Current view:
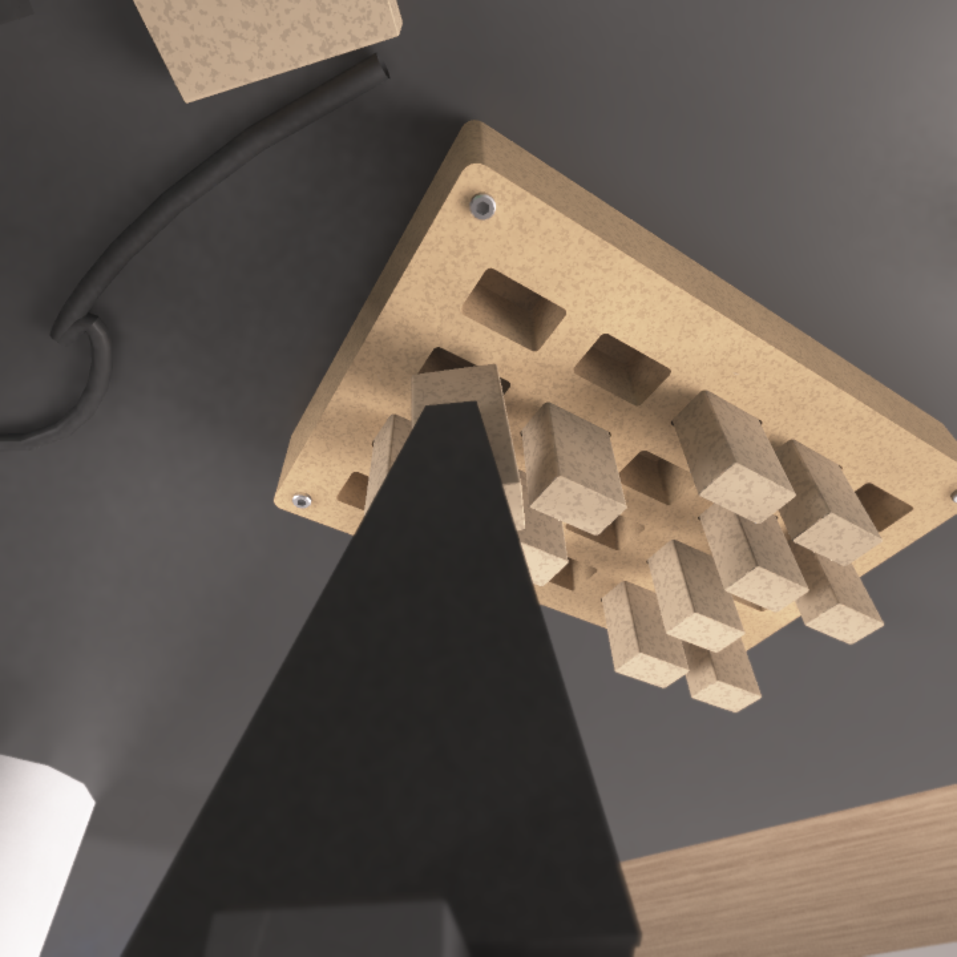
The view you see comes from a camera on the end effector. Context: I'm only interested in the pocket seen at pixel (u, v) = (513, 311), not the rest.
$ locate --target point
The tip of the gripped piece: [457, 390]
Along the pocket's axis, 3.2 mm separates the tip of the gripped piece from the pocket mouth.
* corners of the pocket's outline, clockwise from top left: [488, 265], [569, 311], [536, 353], [458, 312]
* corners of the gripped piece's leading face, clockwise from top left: [410, 374], [497, 362], [501, 405], [419, 417]
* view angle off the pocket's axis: 30 degrees
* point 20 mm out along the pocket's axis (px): [520, 375]
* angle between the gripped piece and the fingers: 6 degrees
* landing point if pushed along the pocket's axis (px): [457, 380]
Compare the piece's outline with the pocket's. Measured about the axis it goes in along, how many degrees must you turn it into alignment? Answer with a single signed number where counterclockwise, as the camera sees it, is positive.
-38 degrees
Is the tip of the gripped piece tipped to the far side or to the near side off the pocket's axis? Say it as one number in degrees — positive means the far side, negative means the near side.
+5
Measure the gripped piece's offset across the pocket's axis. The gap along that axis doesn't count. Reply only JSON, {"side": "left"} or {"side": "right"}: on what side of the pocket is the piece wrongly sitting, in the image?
{"side": "left"}
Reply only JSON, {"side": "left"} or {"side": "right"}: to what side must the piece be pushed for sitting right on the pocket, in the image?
{"side": "right"}
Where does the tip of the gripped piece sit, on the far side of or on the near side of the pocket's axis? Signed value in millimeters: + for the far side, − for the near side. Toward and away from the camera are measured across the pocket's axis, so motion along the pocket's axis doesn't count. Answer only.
+14
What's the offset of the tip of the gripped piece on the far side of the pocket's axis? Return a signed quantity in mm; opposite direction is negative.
+14
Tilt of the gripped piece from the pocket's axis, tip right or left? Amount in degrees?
3 degrees left
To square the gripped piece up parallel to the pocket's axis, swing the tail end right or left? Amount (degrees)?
3 degrees left
